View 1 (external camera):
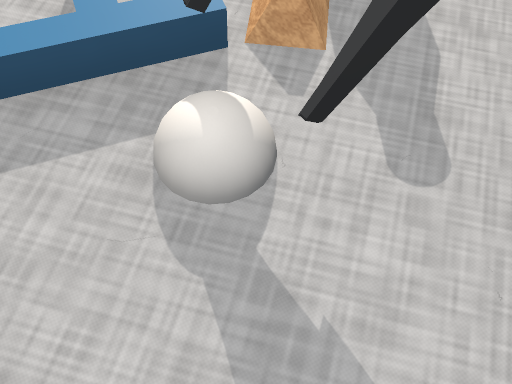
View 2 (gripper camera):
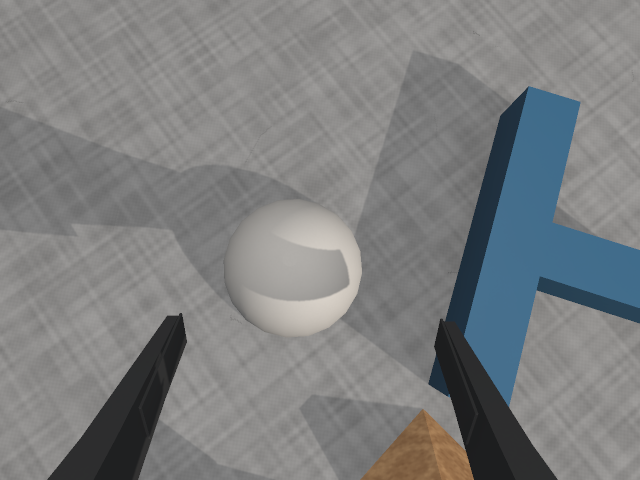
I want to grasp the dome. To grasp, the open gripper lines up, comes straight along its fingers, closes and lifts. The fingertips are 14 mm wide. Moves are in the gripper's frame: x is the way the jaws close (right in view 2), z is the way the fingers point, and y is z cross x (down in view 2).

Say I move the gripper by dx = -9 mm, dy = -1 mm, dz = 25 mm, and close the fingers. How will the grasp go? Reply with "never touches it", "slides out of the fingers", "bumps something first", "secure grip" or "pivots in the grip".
slides out of the fingers

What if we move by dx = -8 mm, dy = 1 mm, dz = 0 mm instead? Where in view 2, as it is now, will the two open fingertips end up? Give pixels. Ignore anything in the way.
(162, 329) and (414, 334)

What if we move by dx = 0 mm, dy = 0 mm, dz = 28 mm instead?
(203, 281) and (421, 286)

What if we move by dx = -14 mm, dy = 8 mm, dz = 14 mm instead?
(161, 316) and (389, 321)

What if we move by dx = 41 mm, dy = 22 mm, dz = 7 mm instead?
(300, 359) and (525, 363)

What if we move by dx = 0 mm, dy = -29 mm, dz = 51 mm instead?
(208, 194) and (419, 200)
